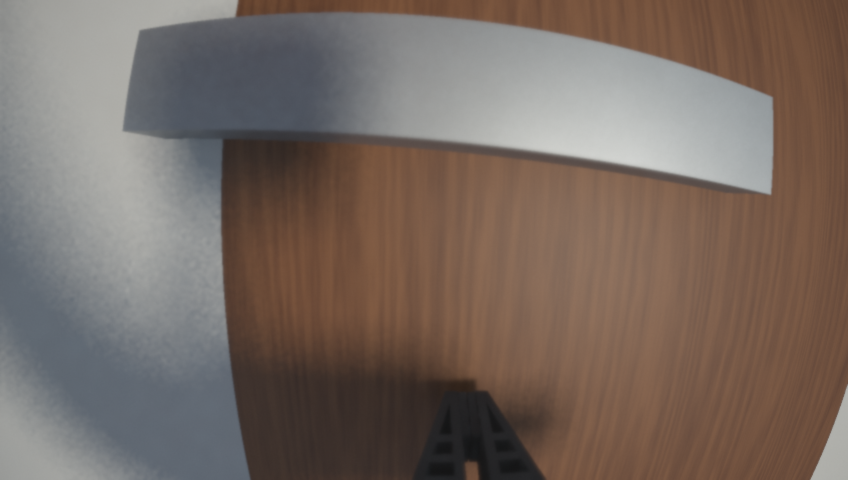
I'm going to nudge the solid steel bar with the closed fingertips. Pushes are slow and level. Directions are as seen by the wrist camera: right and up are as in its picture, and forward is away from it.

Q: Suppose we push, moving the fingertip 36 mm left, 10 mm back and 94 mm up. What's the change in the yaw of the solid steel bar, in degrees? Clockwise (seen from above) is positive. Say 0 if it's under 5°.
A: 20

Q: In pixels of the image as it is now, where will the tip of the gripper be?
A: (323, 39)

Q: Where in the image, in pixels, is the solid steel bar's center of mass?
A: (466, 90)
